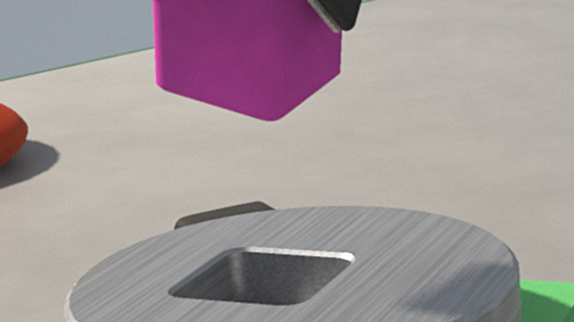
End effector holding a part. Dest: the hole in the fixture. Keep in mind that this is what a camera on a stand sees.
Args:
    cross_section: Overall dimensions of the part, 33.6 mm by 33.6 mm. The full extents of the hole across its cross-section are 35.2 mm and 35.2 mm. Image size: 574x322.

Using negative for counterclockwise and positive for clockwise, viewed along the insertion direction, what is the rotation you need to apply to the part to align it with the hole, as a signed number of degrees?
-5°
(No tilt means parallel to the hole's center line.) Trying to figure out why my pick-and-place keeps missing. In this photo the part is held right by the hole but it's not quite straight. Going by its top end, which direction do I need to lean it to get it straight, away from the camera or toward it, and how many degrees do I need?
Away from the camera, 14°
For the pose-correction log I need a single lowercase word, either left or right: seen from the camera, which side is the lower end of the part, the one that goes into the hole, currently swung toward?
left
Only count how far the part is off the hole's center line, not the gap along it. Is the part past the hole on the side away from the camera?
Yes
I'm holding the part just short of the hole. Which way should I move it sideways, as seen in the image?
Left.
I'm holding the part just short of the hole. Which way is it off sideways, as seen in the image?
Right.
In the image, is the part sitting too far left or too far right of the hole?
Right
